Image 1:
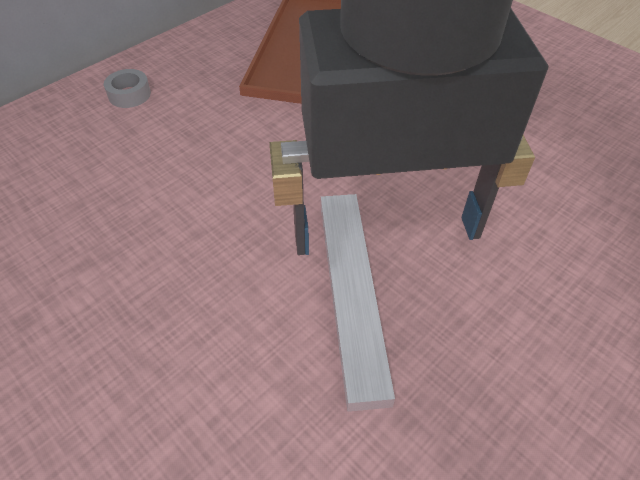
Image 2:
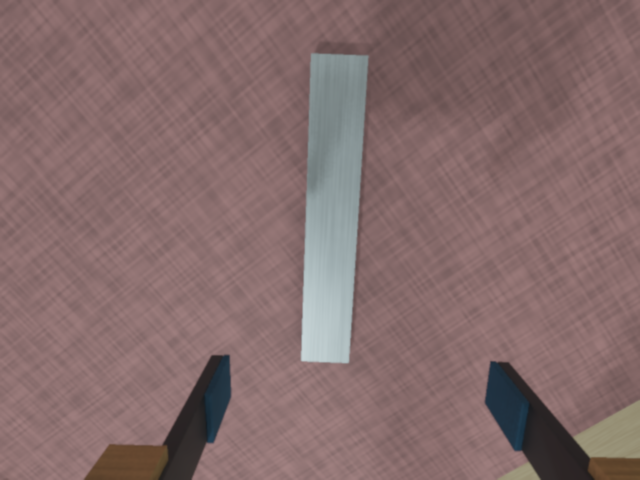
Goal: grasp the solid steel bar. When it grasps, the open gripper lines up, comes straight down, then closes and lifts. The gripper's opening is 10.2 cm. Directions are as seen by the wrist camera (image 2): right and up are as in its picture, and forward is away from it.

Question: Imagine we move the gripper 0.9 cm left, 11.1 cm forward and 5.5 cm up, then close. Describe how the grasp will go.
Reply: It's held firmly, and lifts cleanly.

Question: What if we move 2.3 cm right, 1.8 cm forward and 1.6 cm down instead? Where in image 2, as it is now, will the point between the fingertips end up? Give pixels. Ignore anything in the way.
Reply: (405, 400)
